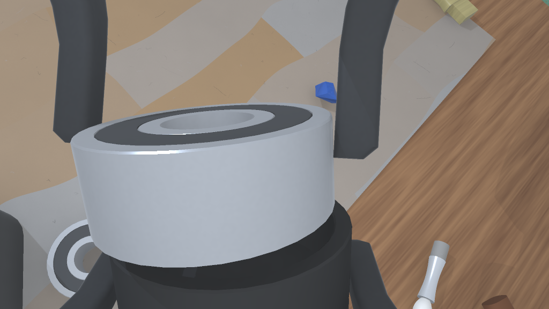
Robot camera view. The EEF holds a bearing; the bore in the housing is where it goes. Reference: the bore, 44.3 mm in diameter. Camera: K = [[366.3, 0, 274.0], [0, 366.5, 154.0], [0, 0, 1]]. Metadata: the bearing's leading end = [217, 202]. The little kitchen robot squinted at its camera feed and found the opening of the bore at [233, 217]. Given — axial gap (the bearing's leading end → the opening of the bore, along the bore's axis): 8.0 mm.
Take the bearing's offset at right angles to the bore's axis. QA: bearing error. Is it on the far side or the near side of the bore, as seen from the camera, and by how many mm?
Near side, 10 mm

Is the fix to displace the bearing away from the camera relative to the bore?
Yes

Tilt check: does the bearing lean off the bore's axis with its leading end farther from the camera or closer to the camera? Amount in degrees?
closer, 2°

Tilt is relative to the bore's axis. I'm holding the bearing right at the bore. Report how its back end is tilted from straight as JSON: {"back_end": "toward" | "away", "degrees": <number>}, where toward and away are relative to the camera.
{"back_end": "away", "degrees": 2}

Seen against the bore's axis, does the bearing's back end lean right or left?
left

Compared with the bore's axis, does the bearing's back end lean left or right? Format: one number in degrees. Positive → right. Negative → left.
-2

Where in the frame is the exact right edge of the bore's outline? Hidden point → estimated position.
[329, 209]

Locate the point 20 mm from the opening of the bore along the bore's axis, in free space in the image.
[228, 129]

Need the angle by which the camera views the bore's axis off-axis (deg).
64°

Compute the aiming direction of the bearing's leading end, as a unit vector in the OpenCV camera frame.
[0.07, 0.96, 0.26]

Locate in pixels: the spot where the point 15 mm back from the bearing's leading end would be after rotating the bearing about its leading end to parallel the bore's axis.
[212, 125]

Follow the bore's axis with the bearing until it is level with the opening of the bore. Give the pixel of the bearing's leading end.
[220, 240]

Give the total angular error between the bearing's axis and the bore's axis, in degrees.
3°
